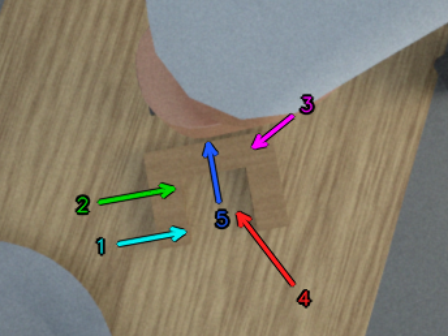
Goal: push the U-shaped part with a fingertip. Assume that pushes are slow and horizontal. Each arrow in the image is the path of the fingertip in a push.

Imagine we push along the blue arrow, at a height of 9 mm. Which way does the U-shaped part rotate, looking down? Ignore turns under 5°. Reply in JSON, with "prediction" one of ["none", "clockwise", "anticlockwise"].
{"prediction": "none"}
